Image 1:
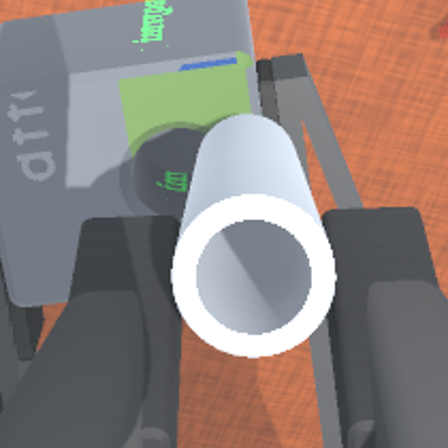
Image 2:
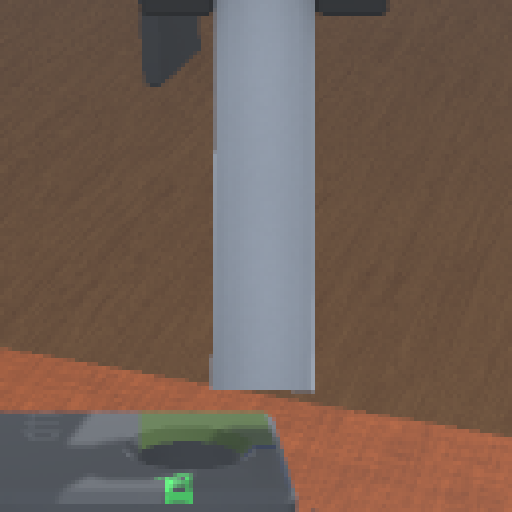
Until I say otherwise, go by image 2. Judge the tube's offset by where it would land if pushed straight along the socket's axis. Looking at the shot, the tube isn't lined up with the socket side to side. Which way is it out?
Right
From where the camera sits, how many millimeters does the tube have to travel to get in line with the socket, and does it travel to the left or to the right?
9 mm, to the left
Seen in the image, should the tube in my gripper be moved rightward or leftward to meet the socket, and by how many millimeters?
Leftward, 9 mm
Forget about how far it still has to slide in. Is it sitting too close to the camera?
No
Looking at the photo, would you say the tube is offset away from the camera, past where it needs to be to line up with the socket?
Yes
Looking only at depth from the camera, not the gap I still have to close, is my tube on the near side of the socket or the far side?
It's on the far side.
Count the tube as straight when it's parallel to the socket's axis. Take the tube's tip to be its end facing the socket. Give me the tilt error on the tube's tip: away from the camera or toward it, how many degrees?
Toward the camera, 16.6°
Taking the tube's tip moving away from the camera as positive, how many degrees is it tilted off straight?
-16.6°
